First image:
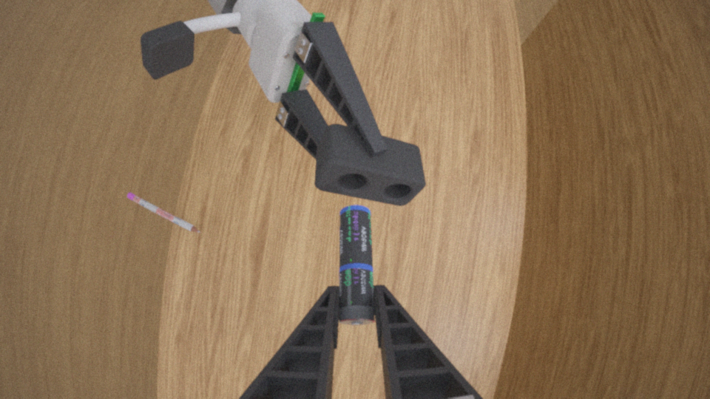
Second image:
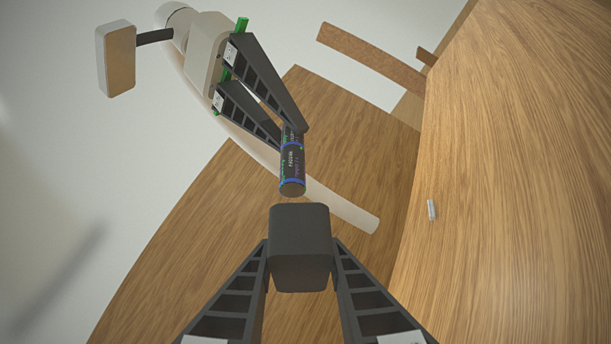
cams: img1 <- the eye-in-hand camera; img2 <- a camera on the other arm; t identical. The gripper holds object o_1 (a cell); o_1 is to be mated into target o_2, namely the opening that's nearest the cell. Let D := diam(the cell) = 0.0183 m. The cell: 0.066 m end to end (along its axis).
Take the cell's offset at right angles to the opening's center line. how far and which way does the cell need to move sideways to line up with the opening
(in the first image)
1.5 mm left
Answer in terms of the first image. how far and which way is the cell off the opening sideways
1.5 mm right
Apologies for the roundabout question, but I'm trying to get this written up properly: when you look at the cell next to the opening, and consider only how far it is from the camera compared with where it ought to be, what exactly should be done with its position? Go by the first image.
Move it farther from the camera
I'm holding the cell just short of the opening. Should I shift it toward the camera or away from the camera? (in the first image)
I should shift it away from the camera.
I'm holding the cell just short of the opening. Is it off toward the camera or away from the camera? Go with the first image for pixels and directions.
It's off toward the camera.
